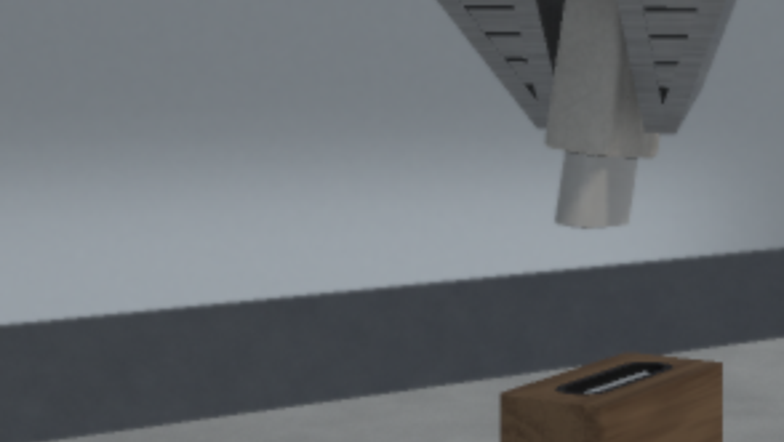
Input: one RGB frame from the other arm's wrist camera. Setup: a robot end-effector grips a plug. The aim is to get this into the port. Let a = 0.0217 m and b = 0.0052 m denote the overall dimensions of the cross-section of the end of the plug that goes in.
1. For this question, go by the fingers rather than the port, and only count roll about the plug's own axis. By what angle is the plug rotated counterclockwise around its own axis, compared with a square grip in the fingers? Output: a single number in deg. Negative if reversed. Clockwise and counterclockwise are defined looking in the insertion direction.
4
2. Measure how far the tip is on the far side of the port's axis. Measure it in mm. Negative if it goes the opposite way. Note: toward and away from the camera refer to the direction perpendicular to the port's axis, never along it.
-3.6
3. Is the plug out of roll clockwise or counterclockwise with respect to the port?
counterclockwise
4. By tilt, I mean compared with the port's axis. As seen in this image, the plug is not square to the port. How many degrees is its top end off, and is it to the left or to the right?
8 degrees, to the right
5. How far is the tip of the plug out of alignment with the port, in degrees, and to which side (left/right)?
8 degrees, left
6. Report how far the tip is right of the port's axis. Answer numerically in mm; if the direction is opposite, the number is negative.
-3.2
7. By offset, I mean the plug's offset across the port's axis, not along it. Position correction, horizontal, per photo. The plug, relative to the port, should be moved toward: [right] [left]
Right
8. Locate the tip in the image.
[592, 224]
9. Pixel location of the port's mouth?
[616, 377]
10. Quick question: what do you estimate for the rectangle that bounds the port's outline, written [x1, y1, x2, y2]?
[563, 363, 665, 393]
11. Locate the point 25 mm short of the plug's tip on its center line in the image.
[618, 46]
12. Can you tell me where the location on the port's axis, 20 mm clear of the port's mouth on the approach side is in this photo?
[615, 238]
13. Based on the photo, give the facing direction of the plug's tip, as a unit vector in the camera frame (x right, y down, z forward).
[-0.14, 0.99, 0.02]
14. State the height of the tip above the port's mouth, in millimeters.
22.5 mm
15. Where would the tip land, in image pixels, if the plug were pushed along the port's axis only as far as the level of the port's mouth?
[593, 383]
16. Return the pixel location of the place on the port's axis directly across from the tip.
[615, 221]
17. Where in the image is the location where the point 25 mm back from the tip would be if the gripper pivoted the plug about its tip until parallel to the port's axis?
[591, 44]
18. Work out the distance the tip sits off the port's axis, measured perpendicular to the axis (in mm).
4.8 mm
